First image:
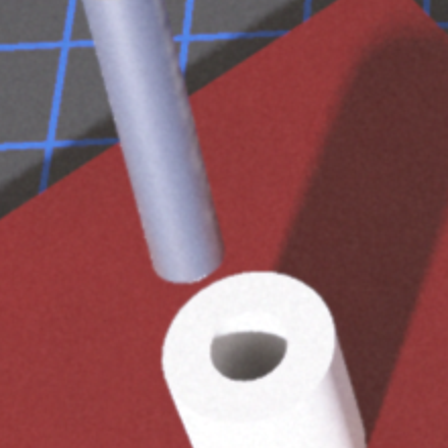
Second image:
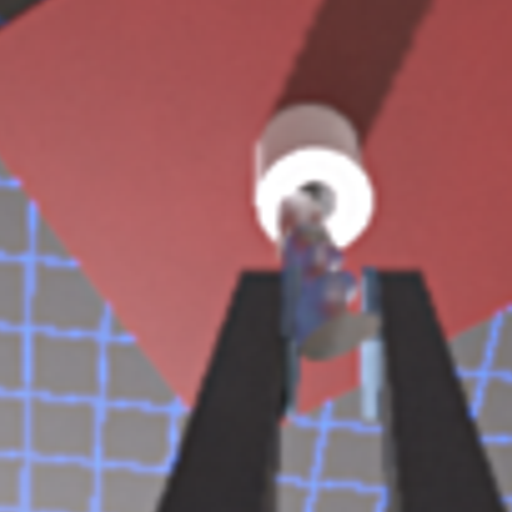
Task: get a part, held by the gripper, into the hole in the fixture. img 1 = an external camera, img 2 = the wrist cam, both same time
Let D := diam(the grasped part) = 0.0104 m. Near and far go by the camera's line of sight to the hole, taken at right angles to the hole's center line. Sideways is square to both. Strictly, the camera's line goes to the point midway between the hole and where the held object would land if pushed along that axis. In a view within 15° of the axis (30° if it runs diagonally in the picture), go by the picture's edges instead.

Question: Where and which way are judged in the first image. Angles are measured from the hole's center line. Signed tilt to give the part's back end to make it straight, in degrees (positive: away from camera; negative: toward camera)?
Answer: -16°

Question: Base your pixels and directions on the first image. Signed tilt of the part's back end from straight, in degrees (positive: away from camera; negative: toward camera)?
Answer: +16°

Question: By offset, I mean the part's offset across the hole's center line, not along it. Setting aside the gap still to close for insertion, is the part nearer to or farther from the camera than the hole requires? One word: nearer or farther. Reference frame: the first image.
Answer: farther

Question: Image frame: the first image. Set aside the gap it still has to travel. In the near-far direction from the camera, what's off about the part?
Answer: It's too far from the camera.

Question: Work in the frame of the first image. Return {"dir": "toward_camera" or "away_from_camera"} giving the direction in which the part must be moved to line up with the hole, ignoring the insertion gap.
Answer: {"dir": "toward_camera"}

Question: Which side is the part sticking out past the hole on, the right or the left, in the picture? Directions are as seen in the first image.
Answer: left

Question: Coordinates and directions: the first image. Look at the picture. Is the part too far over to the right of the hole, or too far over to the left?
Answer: left

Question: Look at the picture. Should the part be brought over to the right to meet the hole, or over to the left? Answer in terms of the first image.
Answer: right
